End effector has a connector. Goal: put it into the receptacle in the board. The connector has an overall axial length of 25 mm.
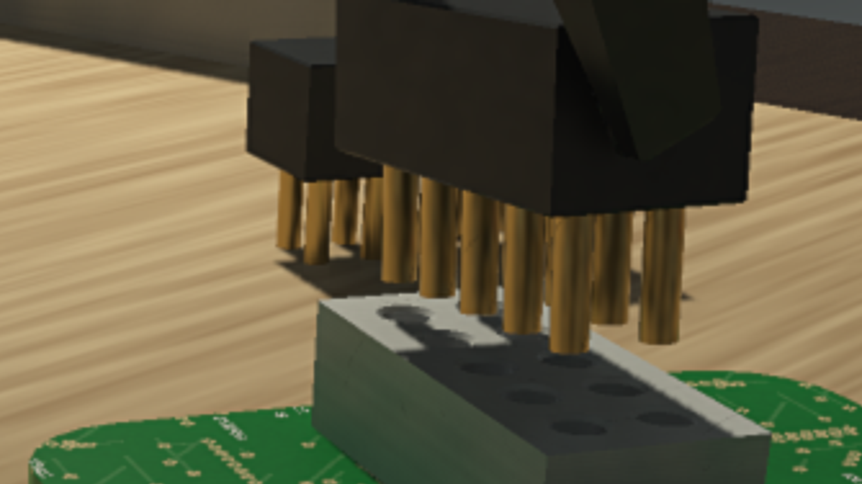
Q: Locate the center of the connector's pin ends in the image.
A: [520, 308]
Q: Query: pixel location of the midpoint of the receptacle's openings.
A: [528, 361]
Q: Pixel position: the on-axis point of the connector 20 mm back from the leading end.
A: [528, 66]
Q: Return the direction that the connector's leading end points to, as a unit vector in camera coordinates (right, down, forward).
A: [0.01, 0.94, 0.35]
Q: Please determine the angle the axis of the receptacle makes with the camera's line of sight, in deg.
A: 73°
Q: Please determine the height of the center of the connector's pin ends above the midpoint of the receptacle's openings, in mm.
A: 5 mm
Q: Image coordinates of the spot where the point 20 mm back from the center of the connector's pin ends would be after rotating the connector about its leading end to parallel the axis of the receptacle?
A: [542, 69]
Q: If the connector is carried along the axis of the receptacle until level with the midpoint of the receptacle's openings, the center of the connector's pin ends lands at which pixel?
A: [515, 362]
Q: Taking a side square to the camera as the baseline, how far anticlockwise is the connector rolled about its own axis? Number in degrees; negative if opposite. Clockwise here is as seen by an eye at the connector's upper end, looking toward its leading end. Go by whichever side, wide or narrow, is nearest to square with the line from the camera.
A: 28
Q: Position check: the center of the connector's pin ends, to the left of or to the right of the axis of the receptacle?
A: Left
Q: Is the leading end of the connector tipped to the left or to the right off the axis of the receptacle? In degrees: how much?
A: Right, 3°
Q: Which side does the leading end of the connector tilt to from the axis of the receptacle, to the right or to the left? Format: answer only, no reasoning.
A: Right
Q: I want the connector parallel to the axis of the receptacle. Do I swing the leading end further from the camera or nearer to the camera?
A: Further
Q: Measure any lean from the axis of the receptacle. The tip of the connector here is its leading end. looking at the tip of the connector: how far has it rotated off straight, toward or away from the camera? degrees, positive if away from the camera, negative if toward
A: -4°
